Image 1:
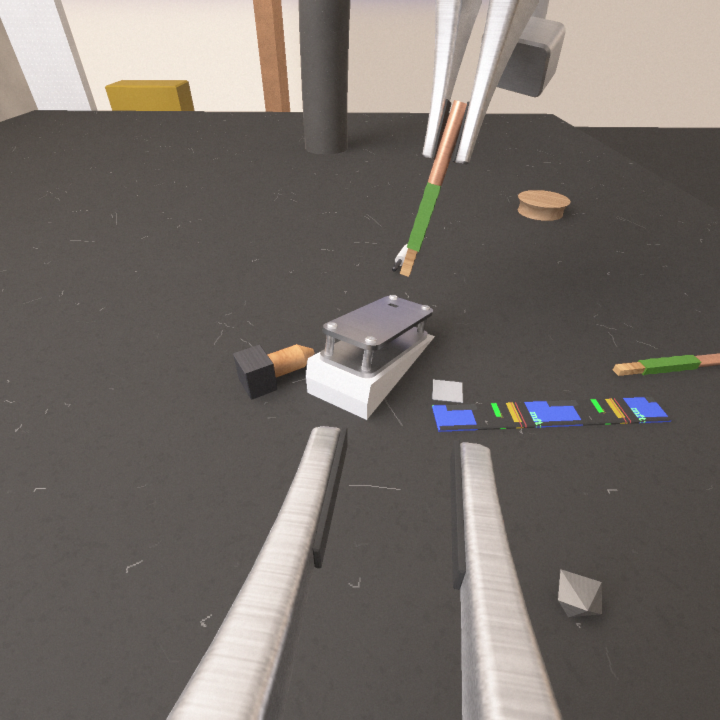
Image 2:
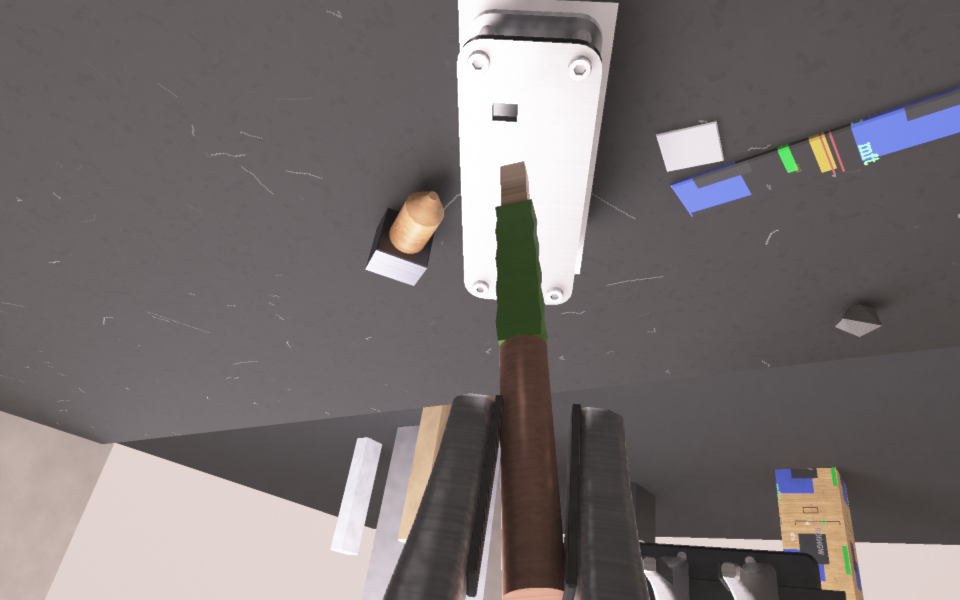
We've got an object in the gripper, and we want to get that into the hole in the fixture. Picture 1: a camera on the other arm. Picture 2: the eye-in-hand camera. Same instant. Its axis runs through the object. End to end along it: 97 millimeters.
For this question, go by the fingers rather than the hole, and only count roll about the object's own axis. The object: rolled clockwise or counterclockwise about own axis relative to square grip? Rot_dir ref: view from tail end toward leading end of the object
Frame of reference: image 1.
counterclockwise
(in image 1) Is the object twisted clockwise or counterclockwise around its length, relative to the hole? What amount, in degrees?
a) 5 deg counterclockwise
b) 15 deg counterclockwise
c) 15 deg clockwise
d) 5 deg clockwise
b
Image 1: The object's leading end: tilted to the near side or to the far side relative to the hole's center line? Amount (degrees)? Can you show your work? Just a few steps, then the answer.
If it were straight, the object would be seen about 76° from end-on
It's seen about 73° from end-on
Its tail end leans 76 - 73 = 3° to the near side, so its leading end points to the far side
Final answer: far side, 3 deg
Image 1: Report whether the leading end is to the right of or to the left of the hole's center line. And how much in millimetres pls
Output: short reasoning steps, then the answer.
Leading end at [404, 274], hole at [393, 305]
Gap along the axis ≈ 23.1 mm
Pushed straight in, it lands at [398, 308]
Its miss has a component of 5.3 px right
Scale that way ≈ 1.51 px/mm
Offset = 5.3 / 1.51 = 3.5 mm
Final answer: right, 3.5 mm
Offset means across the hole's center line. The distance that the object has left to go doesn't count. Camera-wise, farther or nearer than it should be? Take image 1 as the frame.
Nearer
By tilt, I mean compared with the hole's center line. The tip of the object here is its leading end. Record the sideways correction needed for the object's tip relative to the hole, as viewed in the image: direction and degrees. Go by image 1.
Right, 7°
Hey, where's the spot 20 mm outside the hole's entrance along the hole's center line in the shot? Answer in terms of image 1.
[398, 276]
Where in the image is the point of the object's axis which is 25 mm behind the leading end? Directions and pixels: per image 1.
[417, 236]
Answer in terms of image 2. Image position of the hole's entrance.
[504, 112]
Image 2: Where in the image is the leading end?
[514, 170]
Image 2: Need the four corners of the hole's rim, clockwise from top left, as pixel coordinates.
[492, 102], [518, 104], [517, 122], [492, 120]
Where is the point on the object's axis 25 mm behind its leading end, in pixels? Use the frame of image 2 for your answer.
[517, 236]
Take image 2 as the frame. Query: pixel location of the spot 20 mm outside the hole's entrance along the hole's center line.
[495, 152]
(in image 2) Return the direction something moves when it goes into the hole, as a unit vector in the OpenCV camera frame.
[0.14, -0.70, 0.70]
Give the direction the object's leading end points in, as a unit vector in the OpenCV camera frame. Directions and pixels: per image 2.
[0.01, -0.70, 0.71]
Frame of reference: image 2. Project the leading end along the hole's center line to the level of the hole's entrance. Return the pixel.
[523, 122]
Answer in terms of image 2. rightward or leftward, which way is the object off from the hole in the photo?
rightward
